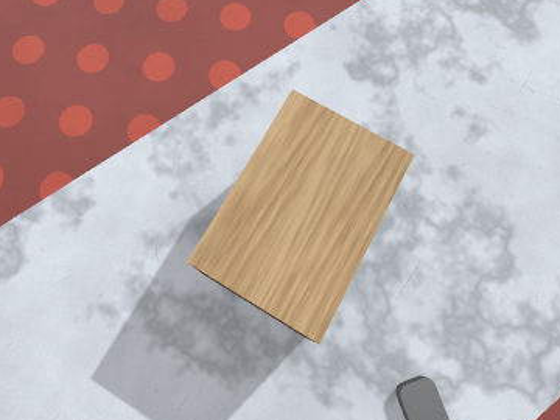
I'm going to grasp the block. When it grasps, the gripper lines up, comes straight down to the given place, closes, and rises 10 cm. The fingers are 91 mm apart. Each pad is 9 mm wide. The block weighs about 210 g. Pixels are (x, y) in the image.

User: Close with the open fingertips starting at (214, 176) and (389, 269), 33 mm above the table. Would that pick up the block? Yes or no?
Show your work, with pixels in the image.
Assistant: Way in: clear.
The fingers overlap it by 41 mm from their tips.
Width at the pads: 57 mm
Once gripped, the pads press on it head-on.
Weight: about 210 g
Center of mass: (299, 221), 2 mm horizontally from the middle of where it's gripped
The pads can hold that.
Answer: Yes
